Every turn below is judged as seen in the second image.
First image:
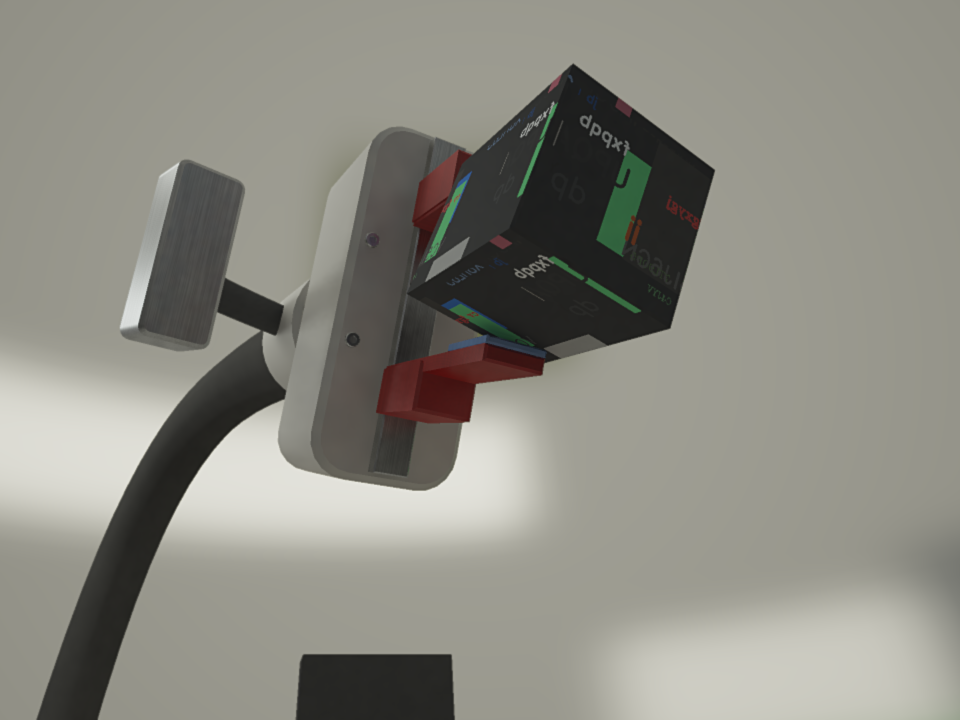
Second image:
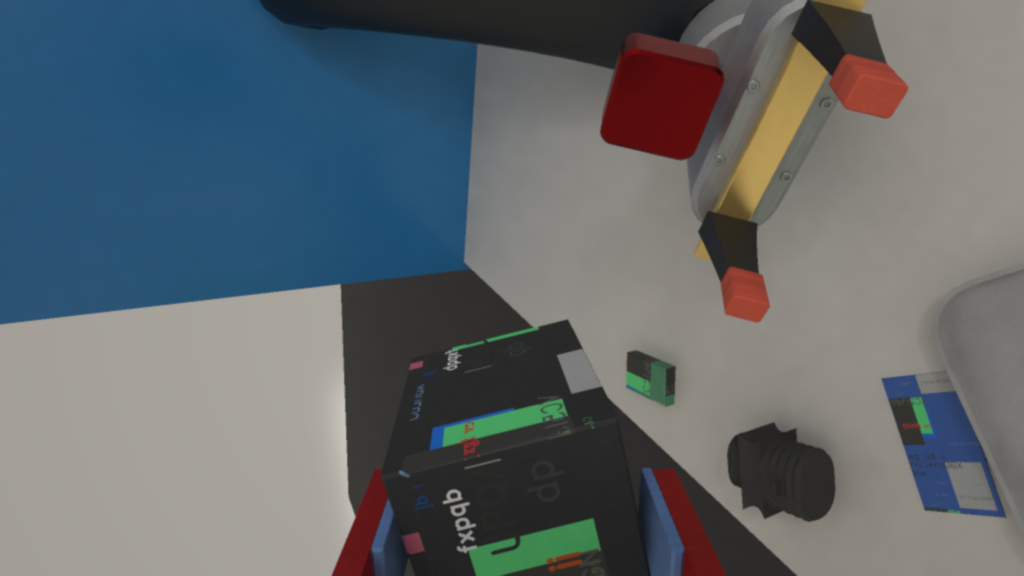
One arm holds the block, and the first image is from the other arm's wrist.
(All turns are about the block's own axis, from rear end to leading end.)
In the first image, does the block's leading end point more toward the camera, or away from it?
toward
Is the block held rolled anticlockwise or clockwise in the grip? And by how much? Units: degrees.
13.5 degrees anticlockwise
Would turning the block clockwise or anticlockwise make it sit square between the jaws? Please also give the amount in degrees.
13.5 degrees clockwise
